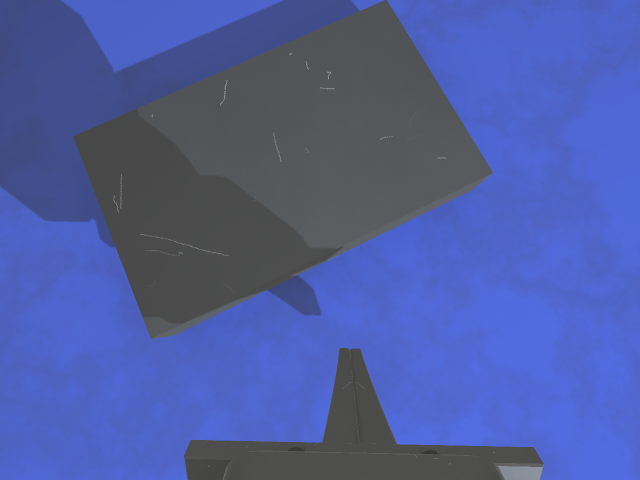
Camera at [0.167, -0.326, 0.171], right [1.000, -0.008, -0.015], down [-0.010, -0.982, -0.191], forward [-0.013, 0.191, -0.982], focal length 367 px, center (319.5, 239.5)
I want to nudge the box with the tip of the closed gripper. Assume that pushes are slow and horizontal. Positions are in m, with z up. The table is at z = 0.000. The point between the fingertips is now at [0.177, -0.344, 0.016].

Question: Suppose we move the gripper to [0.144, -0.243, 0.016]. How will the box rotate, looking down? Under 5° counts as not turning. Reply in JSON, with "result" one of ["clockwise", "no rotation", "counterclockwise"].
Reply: {"result": "no rotation"}

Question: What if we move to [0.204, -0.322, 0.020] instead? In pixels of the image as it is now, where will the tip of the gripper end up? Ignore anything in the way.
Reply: [416, 299]
